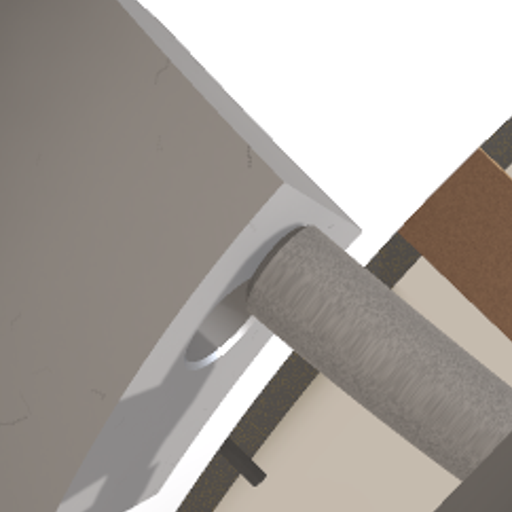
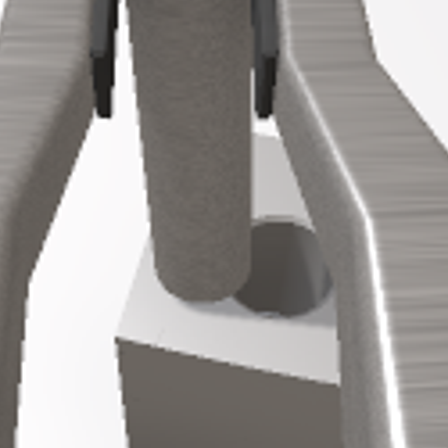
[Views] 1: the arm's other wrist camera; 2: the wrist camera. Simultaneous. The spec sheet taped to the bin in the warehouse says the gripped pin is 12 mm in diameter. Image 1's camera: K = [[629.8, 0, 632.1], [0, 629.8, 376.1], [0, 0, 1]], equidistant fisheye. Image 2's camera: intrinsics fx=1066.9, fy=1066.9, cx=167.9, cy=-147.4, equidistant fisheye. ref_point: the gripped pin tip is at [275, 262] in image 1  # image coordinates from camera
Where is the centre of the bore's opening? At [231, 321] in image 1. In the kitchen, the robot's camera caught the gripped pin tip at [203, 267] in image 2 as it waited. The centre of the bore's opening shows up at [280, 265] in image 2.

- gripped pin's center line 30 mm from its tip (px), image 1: [480, 430]
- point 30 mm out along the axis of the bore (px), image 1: [413, 497]
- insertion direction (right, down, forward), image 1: [-0.70, -0.68, -0.21]
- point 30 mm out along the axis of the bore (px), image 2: [302, 130]
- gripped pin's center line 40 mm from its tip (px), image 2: [191, 42]
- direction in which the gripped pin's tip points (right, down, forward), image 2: [0.05, 0.83, 0.56]
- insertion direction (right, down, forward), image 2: [0.00, 0.77, 0.64]
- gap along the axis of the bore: 1 mm
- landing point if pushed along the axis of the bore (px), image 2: [203, 270]
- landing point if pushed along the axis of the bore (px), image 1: [271, 258]

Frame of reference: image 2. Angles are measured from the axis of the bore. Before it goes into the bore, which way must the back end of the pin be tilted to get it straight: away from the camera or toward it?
The back end must be tilted 5° toward the camera.

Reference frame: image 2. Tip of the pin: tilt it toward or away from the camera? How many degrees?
Away, 5°

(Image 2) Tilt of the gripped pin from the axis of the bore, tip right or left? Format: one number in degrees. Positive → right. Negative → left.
3

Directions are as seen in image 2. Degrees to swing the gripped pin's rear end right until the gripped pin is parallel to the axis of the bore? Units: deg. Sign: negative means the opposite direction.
3
